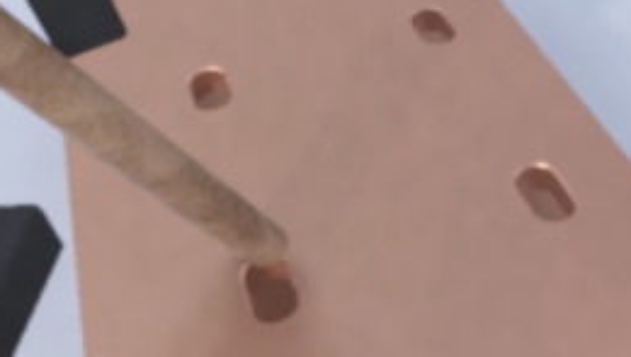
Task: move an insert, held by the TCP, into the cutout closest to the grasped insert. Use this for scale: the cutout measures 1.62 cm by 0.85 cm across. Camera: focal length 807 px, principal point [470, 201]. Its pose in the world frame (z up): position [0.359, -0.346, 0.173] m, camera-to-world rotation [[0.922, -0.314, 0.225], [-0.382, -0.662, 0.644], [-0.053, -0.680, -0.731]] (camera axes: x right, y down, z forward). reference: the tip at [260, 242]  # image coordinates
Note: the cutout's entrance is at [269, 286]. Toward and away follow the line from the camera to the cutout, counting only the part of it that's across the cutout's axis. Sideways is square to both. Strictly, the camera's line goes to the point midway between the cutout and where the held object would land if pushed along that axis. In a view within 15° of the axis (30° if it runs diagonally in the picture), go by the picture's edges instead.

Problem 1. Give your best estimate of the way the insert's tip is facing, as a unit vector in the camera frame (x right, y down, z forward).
[0.44, 0.51, 0.74]

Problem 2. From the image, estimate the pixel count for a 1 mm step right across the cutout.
5.5

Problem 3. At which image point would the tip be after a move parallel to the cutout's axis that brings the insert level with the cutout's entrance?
[265, 257]

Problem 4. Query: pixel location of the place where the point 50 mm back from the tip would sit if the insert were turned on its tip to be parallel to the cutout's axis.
[175, 20]

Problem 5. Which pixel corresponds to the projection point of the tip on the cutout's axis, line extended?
[264, 272]

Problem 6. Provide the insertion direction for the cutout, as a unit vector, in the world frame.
[0.00, 0.00, -1.00]

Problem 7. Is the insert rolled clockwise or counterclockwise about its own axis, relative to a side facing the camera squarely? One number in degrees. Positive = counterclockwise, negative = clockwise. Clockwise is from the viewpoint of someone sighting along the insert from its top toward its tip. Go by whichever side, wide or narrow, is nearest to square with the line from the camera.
+7

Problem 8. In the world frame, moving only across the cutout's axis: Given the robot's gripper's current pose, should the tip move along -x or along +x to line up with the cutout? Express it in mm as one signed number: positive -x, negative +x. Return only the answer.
+0.8

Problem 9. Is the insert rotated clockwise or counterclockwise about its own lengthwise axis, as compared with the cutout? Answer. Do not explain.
counterclockwise

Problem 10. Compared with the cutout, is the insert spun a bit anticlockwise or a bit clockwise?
anticlockwise

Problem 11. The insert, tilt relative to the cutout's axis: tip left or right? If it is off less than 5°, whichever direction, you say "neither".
right

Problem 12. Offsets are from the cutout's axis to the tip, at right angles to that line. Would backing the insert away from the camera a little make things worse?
Yes

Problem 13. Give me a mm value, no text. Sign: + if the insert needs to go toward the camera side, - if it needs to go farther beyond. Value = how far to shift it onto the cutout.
7.4
